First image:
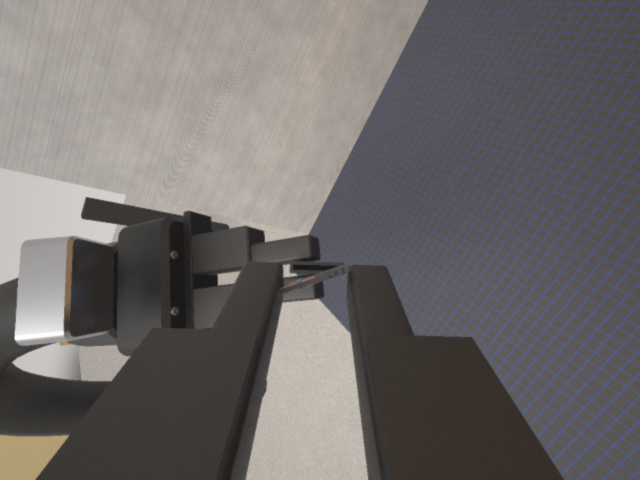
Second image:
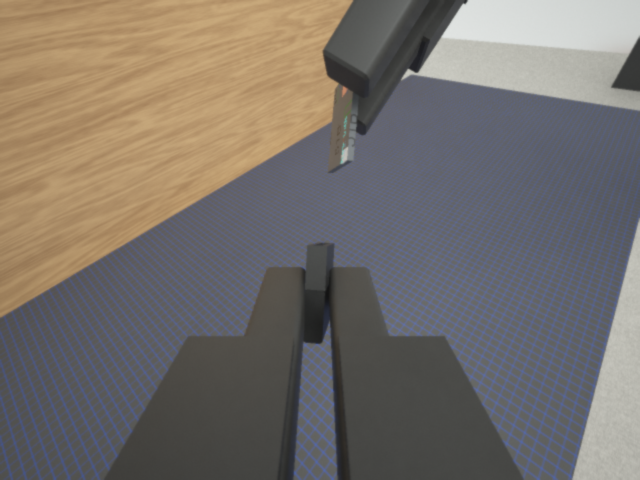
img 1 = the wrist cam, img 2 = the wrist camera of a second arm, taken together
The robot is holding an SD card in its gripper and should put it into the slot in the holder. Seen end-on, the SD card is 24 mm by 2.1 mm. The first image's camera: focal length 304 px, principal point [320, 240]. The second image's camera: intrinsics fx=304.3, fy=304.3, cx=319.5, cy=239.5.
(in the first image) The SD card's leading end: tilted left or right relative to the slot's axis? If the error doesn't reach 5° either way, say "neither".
neither
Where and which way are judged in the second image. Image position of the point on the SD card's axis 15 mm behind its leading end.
[342, 124]
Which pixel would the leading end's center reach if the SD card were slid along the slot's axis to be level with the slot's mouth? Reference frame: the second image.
[335, 244]
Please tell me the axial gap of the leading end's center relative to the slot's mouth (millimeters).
27
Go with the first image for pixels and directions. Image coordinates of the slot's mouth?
[316, 267]
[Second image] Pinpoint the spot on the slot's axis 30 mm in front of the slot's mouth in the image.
[326, 159]
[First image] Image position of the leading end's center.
[316, 276]
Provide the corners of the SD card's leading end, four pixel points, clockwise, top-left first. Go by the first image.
[289, 283], [341, 265], [343, 269], [290, 287]
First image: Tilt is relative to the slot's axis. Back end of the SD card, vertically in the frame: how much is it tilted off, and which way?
2°, down
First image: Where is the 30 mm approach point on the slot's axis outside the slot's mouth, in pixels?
[316, 265]
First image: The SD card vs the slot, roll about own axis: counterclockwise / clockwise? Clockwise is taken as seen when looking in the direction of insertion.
Counterclockwise
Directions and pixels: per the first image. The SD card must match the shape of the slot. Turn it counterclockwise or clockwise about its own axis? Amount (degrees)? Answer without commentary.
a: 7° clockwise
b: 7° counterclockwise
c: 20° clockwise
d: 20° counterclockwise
c
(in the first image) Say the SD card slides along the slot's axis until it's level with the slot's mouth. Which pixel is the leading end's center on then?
[316, 276]
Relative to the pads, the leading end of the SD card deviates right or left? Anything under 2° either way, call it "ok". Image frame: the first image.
ok
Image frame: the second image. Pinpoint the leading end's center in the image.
[339, 167]
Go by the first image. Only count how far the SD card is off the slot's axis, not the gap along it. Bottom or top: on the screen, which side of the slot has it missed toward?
bottom
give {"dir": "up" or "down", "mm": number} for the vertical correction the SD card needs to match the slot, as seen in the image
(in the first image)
{"dir": "up", "mm": 4}
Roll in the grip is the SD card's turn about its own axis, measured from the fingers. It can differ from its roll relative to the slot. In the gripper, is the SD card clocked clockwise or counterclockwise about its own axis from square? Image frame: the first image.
Counterclockwise
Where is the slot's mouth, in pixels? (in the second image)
[322, 244]
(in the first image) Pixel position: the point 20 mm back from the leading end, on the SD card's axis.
[315, 278]
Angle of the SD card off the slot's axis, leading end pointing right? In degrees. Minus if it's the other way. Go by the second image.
-2
